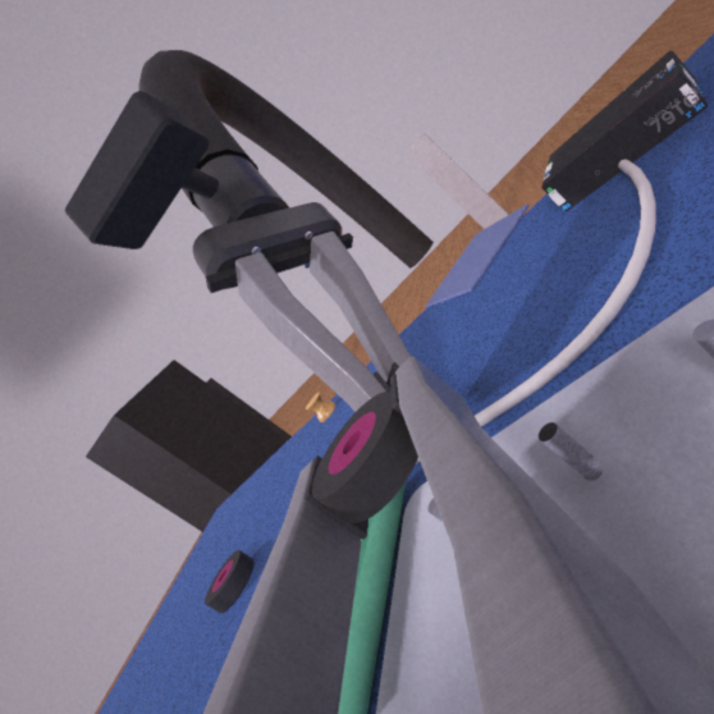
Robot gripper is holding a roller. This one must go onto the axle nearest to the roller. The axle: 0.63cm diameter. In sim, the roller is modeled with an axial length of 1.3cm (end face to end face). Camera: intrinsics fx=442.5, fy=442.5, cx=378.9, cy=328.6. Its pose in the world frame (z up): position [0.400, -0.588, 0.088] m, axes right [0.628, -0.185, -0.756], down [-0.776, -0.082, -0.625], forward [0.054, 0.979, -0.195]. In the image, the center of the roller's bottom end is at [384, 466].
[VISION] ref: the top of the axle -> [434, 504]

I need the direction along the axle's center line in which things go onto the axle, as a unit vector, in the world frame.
[0.00, 0.00, -1.00]
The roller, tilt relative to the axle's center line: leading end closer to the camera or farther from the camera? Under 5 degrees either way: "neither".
neither
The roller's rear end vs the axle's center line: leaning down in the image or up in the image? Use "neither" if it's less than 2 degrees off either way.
neither
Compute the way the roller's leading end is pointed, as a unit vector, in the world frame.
[-0.01, 0.00, -1.00]
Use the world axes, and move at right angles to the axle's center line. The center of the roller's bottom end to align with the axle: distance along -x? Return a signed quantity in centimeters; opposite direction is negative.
0.00
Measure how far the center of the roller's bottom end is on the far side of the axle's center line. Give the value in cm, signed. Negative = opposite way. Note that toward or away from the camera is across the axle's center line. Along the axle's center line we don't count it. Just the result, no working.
-0.05
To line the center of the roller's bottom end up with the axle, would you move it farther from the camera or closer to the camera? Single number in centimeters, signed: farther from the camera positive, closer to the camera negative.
0.05
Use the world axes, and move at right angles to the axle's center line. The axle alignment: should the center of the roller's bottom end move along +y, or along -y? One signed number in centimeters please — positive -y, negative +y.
-0.05
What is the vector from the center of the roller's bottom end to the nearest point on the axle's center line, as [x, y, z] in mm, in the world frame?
[0.0, 0.5, 0.0]
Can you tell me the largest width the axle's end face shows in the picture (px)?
20 px
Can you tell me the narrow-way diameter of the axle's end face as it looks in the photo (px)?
10 px
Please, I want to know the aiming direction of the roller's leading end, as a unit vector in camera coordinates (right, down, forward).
[0.75, 0.63, 0.20]
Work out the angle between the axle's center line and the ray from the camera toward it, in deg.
60 degrees
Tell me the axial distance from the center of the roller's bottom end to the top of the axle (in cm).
2.12 cm
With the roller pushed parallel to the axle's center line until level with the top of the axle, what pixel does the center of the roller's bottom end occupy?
[435, 504]
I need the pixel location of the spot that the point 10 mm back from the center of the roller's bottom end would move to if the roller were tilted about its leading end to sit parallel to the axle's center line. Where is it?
[359, 448]
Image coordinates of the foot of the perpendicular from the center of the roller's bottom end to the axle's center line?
[384, 466]
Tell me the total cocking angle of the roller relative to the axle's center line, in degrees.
0 degrees
